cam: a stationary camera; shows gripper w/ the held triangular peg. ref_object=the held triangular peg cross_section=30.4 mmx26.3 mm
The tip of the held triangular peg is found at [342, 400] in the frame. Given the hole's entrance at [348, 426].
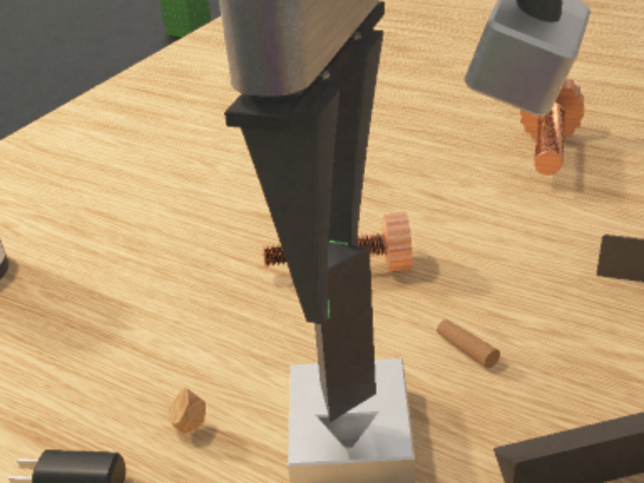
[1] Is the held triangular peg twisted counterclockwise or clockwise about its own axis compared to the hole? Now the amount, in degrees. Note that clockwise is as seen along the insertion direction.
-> Clockwise, 21°
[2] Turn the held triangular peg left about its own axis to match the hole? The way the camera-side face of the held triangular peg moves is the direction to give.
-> No
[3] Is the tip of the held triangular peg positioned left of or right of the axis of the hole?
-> Left
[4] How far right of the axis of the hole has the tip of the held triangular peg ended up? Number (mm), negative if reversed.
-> -2.0
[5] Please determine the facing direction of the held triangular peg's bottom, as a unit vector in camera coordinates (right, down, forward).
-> [0.10, 0.74, 0.66]
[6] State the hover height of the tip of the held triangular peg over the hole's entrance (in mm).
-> 17.8 mm
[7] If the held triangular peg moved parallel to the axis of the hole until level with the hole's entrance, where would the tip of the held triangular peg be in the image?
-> [344, 426]
